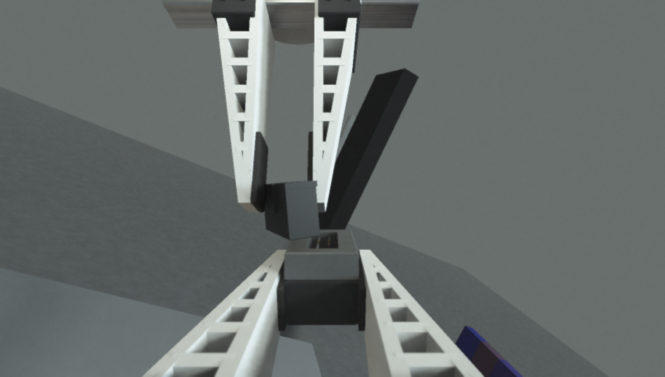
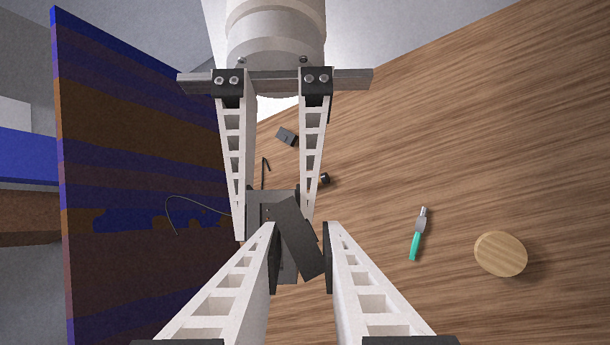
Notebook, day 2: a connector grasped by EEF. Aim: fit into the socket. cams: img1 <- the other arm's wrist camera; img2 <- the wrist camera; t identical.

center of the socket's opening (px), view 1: (323, 239)
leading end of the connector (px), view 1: (290, 232)
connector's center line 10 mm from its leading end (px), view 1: (288, 206)
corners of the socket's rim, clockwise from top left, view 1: (311, 231), (337, 231), (338, 248), (305, 248)
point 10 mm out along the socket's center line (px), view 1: (323, 213)
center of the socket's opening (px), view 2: (271, 236)
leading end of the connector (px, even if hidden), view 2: (297, 232)
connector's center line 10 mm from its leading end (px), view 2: (298, 235)
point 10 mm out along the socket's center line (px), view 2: (268, 239)
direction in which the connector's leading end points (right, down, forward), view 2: [-0.07, 0.07, 1.00]
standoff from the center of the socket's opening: 2.9 mm
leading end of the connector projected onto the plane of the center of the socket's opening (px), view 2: (297, 231)
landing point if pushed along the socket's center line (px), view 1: (290, 240)
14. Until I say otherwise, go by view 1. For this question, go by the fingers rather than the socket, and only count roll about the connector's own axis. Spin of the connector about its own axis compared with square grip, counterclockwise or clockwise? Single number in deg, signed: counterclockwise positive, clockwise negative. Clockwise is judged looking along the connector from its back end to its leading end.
25
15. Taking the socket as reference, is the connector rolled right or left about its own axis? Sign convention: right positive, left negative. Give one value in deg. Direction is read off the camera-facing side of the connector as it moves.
25
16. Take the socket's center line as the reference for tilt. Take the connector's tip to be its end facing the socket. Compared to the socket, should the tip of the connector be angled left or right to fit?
Left.
